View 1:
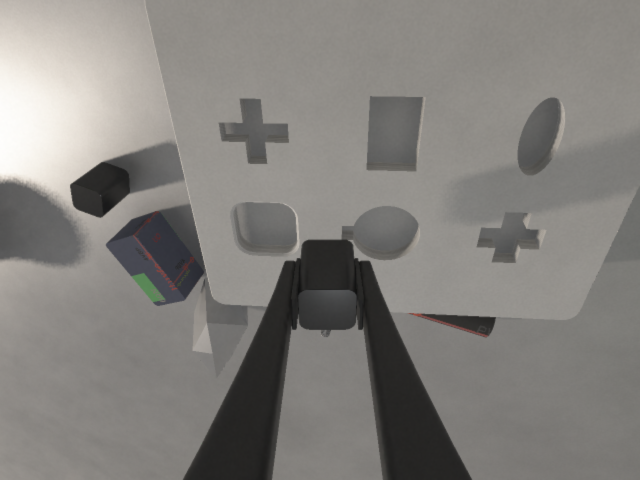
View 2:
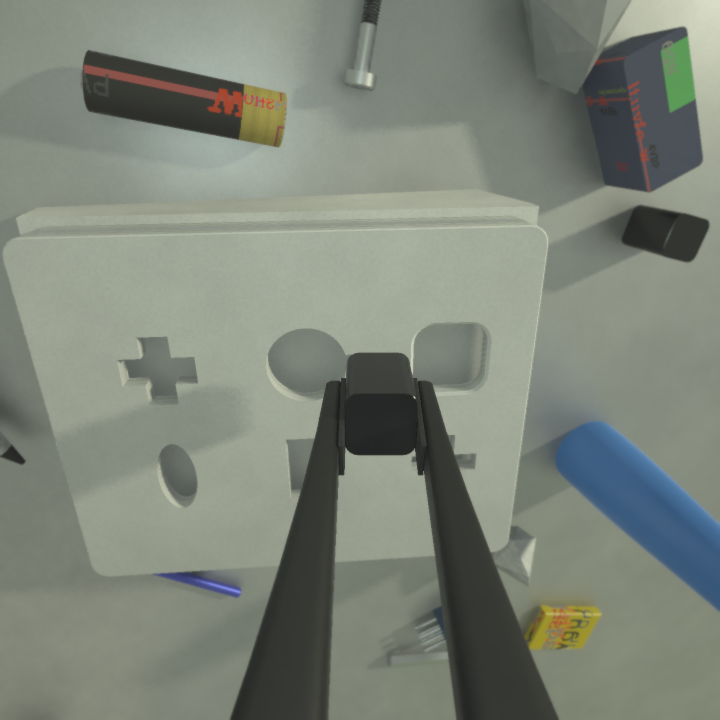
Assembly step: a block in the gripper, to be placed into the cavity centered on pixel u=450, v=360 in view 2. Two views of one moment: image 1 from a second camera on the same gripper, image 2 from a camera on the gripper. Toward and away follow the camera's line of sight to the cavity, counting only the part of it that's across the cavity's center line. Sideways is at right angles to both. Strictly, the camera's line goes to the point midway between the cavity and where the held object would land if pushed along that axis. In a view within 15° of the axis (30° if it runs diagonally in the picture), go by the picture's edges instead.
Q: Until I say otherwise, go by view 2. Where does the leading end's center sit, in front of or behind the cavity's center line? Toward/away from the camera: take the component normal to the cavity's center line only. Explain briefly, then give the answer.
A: View 2: leading end at (377, 380), cavity at (450, 360)
View 1: leading end at (327, 259), cavity at (265, 230)
Let g be the gap along the axis, d the offset away from view 2's camera, and s the offset to the right in view 2
s ≈ -19.2 mm
In view 2 it looks -4.0 mm out along the axis: 0.47 g + 0.87 d + 0.12 s = -4.0
In view 1 it looks 2.8 mm out along the axis: 0.62 g - 0.6 d + 0.51 s = 2.8
Solving: g = 12.1 mm, d = -8.5 mm
Final answer: in front
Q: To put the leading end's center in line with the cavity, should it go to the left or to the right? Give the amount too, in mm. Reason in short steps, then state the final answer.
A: Leading end at (377, 380), cavity at (450, 360)
Gap along the axis ≈ 12.3 mm
Pushed straight in, it lands at (373, 360)
Its miss has a component of 71.8 px to the left
Scale that way ≈ 3.75 px/mm
Offset = 71.8 / 3.75 = 19.1 mm
Final answer: 19.1 mm right
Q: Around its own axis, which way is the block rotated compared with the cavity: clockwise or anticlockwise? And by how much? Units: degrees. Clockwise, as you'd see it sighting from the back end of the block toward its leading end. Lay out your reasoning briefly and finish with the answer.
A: Across its leading end, its midline runs from (346, 380) to (409, 380)
Matched to the cavity, that would run from (346, 381) to (409, 380)
So it's rolled about 1° clockwise
Final answer: 1 deg clockwise
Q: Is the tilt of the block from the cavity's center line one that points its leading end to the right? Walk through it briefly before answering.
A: Leading end at (377, 380)
20 mm back along its center line: (380, 423)
If it were straight, that would be at (387, 423)
The difference has a component of 6.5 px to the left
At about 4.72 px/mm, that's 6.5 / 4.72 = 1.4 mm
Its back end leans asin(1.4 / 20) = 4° that way, so its leading end points to the right
Final answer: yes
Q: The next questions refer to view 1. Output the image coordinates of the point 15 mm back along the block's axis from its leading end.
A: (327, 294)
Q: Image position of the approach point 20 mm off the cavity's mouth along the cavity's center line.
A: (252, 271)
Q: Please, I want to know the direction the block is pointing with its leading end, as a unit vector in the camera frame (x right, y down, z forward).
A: [0.00, -0.60, 0.80]
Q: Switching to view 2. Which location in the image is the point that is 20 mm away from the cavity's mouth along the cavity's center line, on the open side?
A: (469, 395)
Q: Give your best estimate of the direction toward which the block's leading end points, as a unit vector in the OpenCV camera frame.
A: [0.00, -0.41, 0.91]
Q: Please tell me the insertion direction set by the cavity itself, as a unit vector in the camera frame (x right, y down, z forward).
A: [-0.07, -0.41, 0.91]
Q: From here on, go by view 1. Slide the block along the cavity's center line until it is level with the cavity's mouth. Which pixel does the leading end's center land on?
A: (330, 234)
